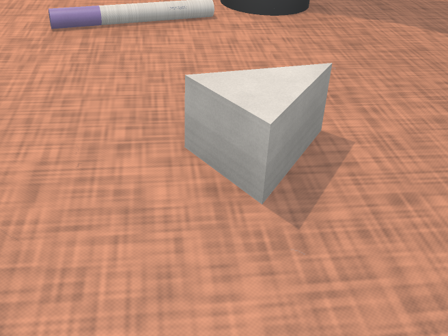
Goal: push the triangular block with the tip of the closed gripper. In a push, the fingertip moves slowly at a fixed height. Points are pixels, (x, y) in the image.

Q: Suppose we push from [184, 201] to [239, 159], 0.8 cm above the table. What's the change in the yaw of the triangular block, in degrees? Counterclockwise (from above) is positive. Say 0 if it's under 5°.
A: 0
